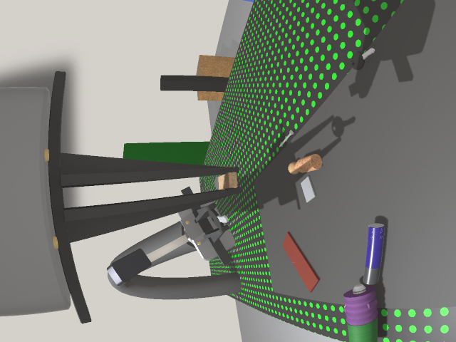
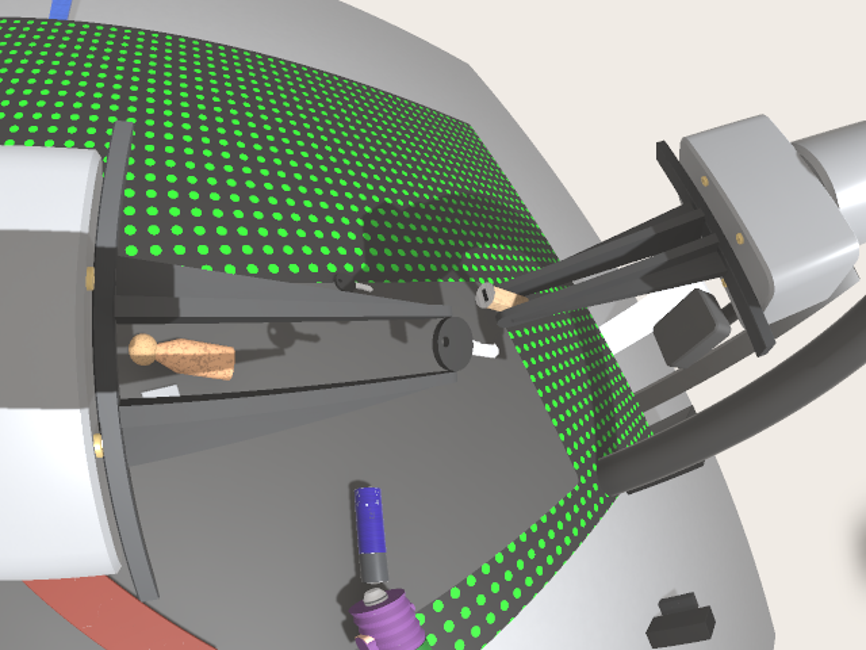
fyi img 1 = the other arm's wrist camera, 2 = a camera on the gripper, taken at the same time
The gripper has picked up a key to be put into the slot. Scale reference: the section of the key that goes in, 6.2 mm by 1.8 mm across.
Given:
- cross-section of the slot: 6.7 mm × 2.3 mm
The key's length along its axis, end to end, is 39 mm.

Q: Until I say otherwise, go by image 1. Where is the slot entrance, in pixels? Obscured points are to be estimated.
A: (222, 183)
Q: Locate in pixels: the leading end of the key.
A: (226, 218)
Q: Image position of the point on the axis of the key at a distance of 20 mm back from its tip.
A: (218, 218)
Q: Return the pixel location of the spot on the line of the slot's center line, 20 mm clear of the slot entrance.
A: (216, 184)
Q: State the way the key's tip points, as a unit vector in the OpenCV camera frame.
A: [0.34, -0.25, -0.91]
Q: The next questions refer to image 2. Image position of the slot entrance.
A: (485, 295)
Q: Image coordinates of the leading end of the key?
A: (496, 351)
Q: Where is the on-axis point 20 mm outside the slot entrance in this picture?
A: (452, 285)
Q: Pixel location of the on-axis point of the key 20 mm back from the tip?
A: (467, 346)
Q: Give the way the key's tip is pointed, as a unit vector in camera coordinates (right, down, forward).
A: [0.69, 0.18, 0.70]
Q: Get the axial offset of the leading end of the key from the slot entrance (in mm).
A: 0.8 mm
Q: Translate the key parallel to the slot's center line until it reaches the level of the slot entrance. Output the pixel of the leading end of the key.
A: (498, 351)
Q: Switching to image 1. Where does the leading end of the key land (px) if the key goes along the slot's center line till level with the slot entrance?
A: (227, 218)
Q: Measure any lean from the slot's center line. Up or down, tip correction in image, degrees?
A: Down 5°
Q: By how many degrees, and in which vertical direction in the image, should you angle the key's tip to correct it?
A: 5° down
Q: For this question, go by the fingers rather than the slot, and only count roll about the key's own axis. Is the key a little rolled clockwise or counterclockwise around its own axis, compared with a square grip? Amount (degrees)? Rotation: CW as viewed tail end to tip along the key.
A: Unclear from this view: somewhere between 22° clockwise and 6° counterclockwise. A closer look or another angle would help.
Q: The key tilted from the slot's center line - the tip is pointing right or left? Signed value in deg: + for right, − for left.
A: 6
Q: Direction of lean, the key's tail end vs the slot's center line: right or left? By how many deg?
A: Left, 6°
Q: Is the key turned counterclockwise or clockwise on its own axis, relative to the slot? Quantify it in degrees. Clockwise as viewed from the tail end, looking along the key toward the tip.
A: Hard to tell from this view: somewhere between 31° clockwise and 3° clockwise. A closer look or another angle would help.
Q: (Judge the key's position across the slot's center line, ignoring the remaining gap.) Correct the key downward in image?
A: No
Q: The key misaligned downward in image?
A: Yes
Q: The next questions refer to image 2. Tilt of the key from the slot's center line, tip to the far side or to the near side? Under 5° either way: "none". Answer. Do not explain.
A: Far side
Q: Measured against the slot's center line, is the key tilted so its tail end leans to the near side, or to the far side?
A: Near side
